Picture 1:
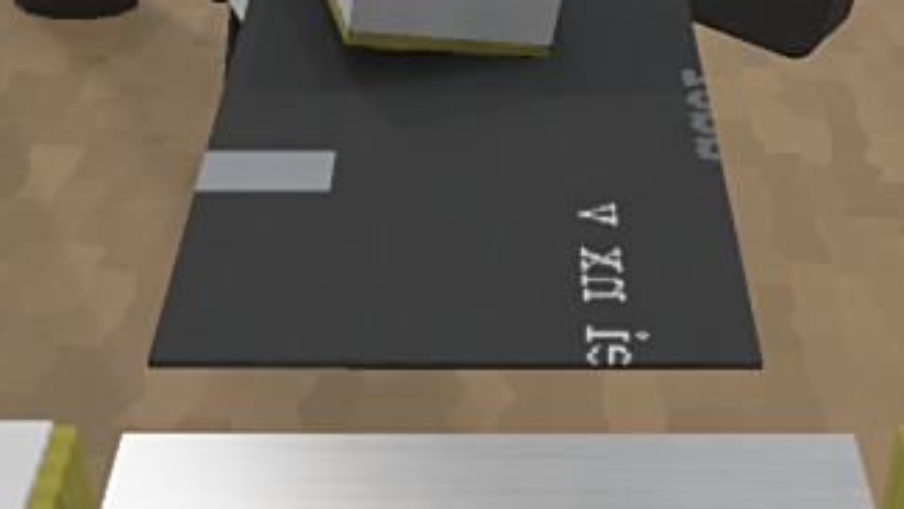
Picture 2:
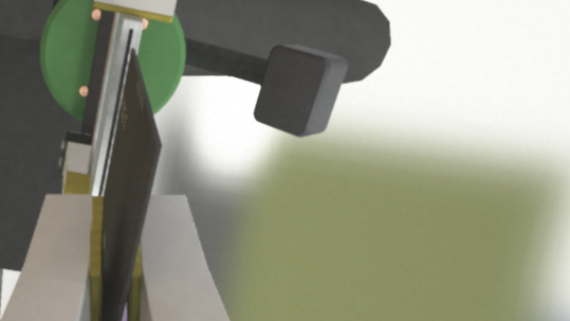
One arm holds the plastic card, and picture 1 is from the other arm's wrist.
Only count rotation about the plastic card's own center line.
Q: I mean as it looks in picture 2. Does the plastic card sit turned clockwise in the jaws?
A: Yes
